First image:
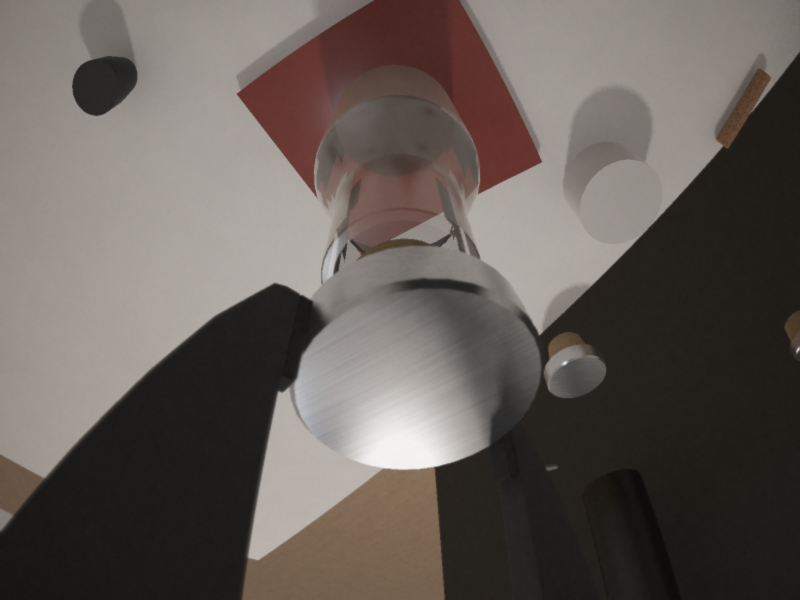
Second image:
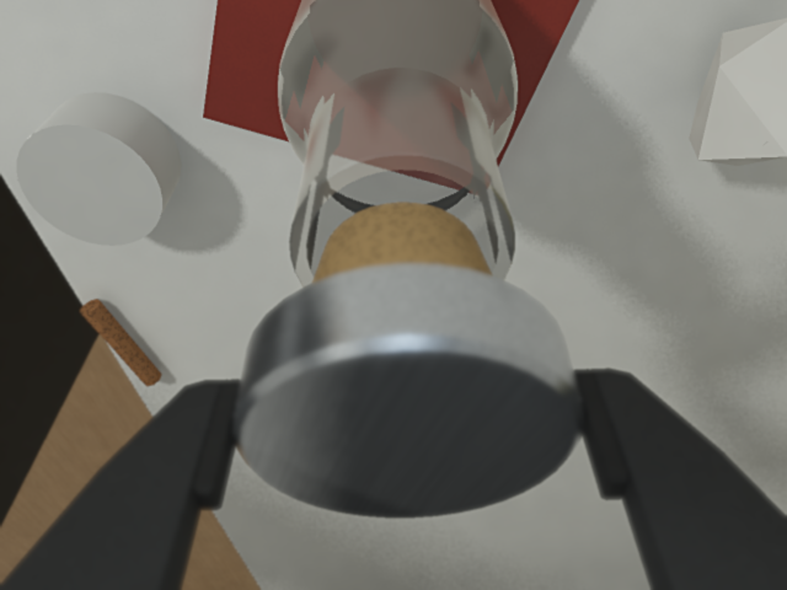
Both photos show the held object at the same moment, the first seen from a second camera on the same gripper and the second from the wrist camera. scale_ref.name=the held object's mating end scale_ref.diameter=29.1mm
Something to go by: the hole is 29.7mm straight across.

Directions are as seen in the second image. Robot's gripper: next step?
Tilt the held object's rear end 6.6° to the near side, pivoting on its leading end. Then push it straight in.
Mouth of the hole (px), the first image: [402, 281]
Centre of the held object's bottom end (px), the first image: [402, 289]
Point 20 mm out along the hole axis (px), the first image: [404, 347]
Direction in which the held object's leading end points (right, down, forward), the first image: [-0.09, -0.54, 0.84]
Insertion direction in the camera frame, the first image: [-0.02, -0.62, 0.78]
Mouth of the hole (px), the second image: [402, 254]
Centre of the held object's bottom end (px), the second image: [401, 263]
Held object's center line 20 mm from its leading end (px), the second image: [405, 372]
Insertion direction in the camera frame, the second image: [-0.01, -0.65, 0.76]
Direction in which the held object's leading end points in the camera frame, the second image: [-0.02, -0.74, 0.68]
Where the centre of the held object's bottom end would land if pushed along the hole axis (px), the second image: [401, 253]
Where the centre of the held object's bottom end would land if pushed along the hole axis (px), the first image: [402, 282]

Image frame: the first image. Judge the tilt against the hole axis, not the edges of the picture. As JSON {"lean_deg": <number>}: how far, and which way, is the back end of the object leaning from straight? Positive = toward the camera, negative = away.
{"lean_deg": 5.2}

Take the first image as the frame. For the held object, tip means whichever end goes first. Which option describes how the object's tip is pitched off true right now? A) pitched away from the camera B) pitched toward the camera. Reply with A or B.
A
